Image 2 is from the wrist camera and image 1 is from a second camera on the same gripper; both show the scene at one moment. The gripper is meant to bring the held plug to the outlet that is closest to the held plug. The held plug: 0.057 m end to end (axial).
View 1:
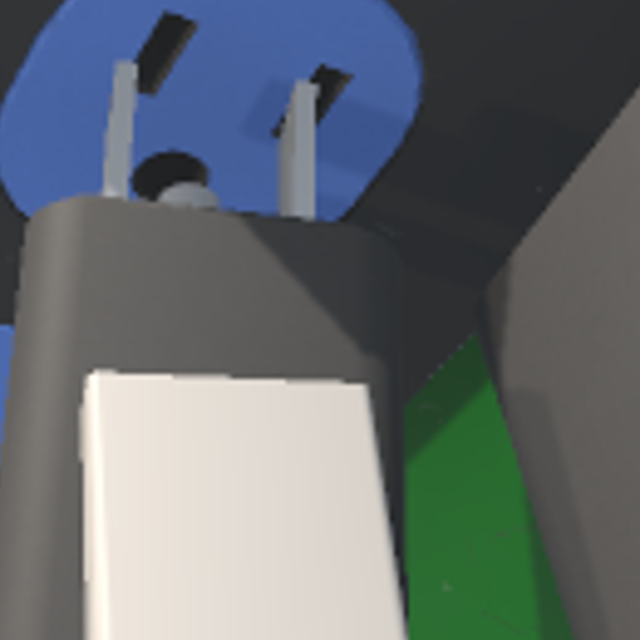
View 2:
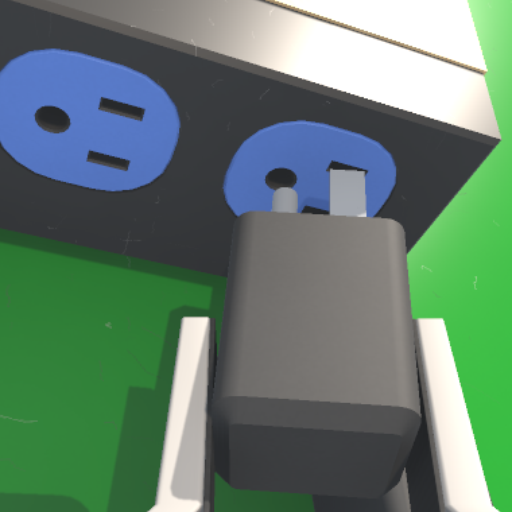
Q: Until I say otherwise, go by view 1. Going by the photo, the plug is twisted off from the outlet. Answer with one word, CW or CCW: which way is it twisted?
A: CCW

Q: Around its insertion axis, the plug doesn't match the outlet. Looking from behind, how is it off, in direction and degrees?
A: Counter-clockwise by 18.9°

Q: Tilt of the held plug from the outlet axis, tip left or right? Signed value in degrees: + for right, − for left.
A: 5.5

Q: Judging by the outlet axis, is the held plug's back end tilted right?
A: no

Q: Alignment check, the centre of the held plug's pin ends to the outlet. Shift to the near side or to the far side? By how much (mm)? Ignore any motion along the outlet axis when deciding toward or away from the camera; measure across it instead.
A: far side, 1.3 mm

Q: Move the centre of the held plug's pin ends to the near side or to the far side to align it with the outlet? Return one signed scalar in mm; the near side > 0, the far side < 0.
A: -1.3

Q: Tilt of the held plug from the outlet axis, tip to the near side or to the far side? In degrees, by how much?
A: near side, 3.0°

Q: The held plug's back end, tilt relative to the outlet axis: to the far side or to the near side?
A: far side
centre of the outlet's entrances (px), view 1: x=204, y=128
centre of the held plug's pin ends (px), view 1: x=200, y=147
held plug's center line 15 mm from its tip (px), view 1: x=191, y=308
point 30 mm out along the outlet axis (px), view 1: x=229, y=444
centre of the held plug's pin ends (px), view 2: x=316, y=196
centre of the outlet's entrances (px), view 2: x=309, y=186
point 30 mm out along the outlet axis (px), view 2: x=316, y=312
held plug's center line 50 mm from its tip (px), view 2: x=311, y=420
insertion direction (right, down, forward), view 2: [0.00, -0.83, 0.56]
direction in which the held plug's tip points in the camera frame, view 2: [0.07, -0.77, 0.63]
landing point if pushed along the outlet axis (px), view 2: x=315, y=184
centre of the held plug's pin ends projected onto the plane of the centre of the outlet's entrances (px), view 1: x=197, y=116

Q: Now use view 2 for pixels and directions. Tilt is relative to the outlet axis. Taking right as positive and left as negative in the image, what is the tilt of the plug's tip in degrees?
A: 3.4°

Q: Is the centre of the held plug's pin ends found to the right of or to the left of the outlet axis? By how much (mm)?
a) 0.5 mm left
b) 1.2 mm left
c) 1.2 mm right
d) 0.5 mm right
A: c

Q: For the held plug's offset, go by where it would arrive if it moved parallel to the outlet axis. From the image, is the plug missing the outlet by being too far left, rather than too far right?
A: No
